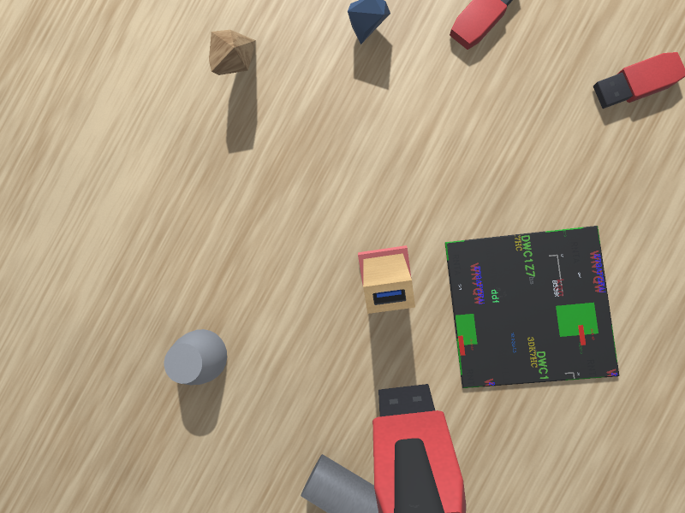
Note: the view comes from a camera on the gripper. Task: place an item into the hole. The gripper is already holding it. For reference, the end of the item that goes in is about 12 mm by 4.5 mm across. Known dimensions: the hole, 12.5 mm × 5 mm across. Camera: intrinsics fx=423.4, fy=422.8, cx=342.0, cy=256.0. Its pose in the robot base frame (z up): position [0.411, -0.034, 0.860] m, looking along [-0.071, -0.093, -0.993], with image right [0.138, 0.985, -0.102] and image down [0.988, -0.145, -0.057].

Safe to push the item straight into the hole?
Yes. It's lined up and straight, so guide it straight in.

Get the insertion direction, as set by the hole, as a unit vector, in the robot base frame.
[-0.32, 0.00, -0.95]

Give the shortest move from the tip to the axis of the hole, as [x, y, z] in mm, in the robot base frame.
[0.0, 0.0, 0.0]

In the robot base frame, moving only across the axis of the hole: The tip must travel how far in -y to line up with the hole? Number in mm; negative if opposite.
0.0

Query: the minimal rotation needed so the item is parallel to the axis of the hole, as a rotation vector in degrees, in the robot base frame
[0, 0, 0]

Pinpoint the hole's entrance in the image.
(389, 297)

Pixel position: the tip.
(404, 394)

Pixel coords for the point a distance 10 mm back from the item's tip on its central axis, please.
(408, 420)

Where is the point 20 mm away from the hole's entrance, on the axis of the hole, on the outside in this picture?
(392, 318)

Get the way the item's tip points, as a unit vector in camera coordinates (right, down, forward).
[0.05, -0.27, 0.96]

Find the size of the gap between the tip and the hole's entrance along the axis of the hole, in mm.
65.1

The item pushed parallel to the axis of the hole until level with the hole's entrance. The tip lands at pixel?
(389, 297)
